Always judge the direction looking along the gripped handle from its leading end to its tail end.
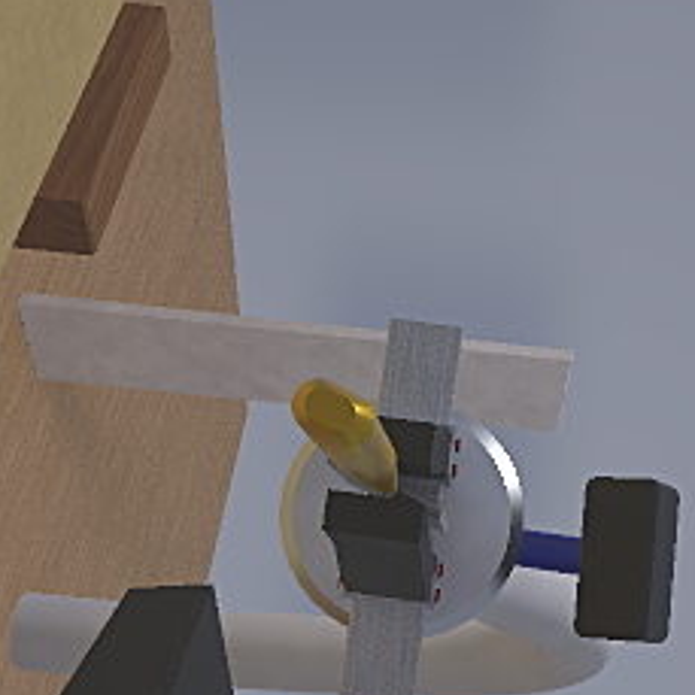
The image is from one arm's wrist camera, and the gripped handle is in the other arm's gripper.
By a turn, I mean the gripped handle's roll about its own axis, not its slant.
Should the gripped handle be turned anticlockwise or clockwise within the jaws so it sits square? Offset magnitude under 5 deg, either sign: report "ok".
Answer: Anticlockwise
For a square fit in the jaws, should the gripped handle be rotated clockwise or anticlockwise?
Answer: Anticlockwise
